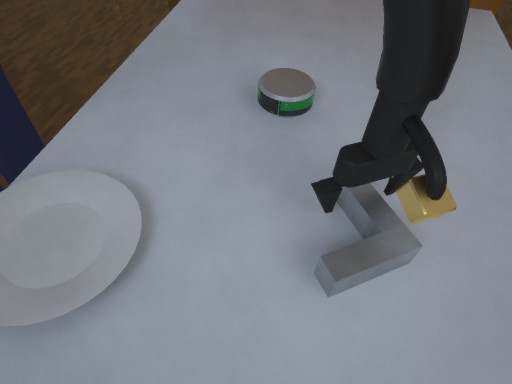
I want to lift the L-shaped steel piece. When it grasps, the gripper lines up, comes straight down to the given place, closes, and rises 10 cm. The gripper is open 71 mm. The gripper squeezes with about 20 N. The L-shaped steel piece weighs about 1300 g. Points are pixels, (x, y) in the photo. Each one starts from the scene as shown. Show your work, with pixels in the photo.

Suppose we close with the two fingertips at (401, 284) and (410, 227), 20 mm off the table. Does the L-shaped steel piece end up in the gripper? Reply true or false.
Way in: clear.
The fingers overlap it by 14 mm from their tips.
They meet a corner or a slope.
That's too steep for friction to hold.
Answer: false

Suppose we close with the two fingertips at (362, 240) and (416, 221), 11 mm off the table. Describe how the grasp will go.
Way in: clear.
The fingers overlap it by 23 mm from their tips.
Width at the pads: 27 mm
Once gripped, the pads press on it head-on.
Weight: about 1300 g
Center of mass: (366, 237), 21 mm horizontally from the middle of where it's gripped
The pads can hold that.
Answer: It's held firmly, and lifts cleanly.

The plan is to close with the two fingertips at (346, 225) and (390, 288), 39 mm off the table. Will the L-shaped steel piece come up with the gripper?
Way in: clear.
Between the pads: nothing. They close 5 mm short of it.
Answer: No

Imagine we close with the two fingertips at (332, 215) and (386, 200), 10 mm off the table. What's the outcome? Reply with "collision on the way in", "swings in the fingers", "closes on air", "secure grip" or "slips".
Way in: clear.
The fingers overlap it by 24 mm from their tips.
Width at the pads: 27 mm
Once gripped, the pads press on it head-on.
Weight: about 1300 g
Center of mass: (366, 237), 44 mm horizontally from the middle of where it's gripped
That's more twist than the pads can resist.
Answer: swings in the fingers

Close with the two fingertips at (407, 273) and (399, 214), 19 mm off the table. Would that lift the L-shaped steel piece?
Way in: clear.
The fingers overlap it by 15 mm from their tips.
They meet a corner or a slope.
That's too steep for friction to hold.
Answer: No.

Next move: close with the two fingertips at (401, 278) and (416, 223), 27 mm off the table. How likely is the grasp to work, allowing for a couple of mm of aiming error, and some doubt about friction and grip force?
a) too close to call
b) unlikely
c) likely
Way in: clear.
The fingers overlap it by 7 mm from their tips.
They meet a corner or a slope.
That's too steep for friction to hold.
Answer: b

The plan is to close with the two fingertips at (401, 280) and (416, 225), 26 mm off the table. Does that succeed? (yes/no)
Way in: clear.
The fingers overlap it by 8 mm from their tips.
They meet a corner or a slope.
That's too steep for friction to hold.
Answer: no

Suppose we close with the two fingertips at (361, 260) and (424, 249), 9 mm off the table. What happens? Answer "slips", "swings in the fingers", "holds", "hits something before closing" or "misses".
Way in: a finger hits the L-shaped steel piece at (368, 250).
Answer: hits something before closing
